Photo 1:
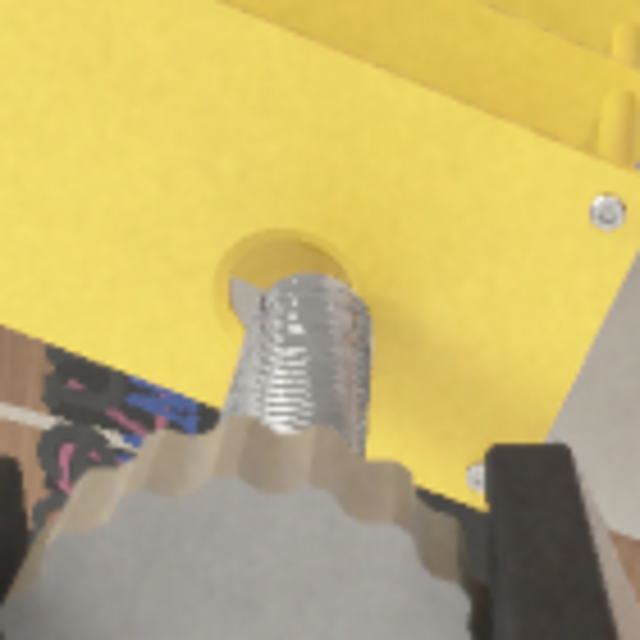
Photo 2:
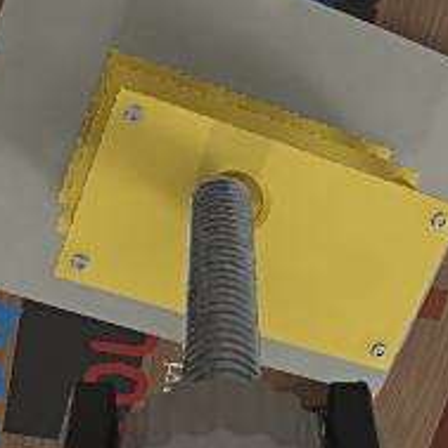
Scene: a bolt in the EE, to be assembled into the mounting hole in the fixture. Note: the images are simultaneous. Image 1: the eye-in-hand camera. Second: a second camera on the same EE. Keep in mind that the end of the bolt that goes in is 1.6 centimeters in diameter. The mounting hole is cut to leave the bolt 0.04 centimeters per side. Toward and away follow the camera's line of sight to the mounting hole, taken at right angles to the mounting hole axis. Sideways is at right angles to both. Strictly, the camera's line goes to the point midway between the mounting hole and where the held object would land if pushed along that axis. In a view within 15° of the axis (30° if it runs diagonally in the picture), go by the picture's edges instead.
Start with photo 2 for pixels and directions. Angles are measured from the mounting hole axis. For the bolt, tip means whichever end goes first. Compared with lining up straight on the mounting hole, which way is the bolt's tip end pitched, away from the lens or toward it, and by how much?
Toward the lens, 7°
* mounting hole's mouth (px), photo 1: (290, 302)
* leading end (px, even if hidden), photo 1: (311, 330)
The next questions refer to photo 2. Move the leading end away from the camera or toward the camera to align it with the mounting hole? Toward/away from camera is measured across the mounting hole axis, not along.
away
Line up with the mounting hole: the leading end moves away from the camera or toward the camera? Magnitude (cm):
away, 0.31 cm
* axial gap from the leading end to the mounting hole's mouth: 0.38 cm
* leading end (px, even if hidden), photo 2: (221, 201)
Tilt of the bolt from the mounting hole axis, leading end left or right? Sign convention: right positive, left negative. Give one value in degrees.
+13
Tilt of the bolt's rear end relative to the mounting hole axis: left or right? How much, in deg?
left, 13 deg
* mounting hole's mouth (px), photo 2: (232, 202)
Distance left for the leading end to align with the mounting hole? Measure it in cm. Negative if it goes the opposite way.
-0.22
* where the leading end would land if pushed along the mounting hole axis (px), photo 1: (317, 316)
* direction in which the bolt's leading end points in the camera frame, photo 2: [0.00, -0.52, 0.85]
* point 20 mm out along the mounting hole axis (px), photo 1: (257, 378)
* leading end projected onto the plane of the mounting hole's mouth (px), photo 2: (219, 196)
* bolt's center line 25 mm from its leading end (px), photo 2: (221, 254)
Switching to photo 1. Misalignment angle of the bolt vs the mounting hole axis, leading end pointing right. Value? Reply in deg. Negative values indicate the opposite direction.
-3
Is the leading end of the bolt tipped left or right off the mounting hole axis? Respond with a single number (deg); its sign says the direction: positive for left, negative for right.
+3
